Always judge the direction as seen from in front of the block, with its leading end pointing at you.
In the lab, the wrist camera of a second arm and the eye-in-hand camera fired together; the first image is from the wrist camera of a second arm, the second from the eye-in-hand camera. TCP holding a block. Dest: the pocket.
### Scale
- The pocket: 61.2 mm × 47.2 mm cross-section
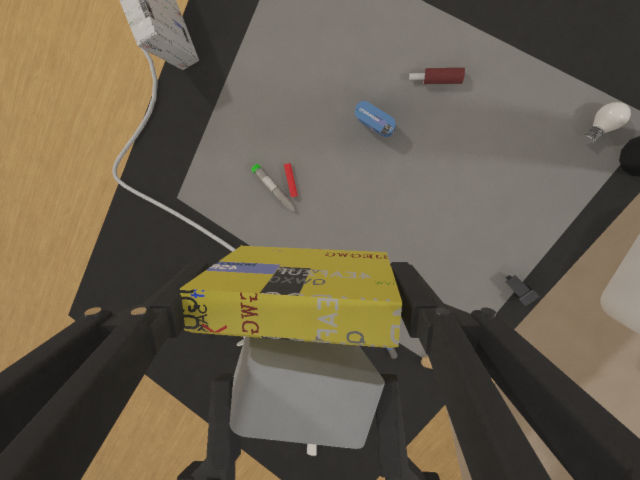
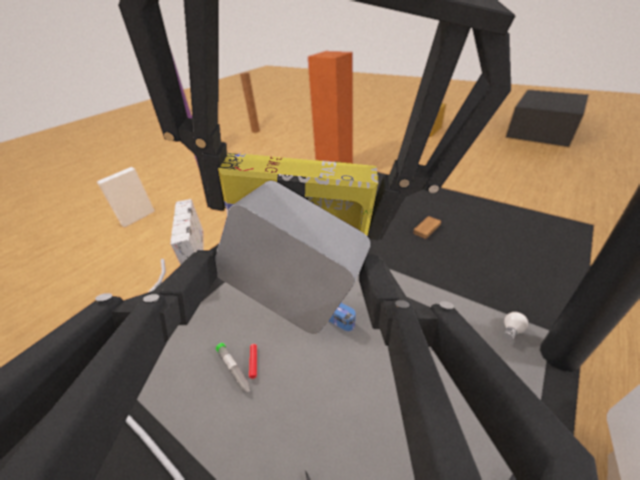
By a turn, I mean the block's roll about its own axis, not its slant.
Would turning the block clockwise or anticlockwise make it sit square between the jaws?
Clockwise
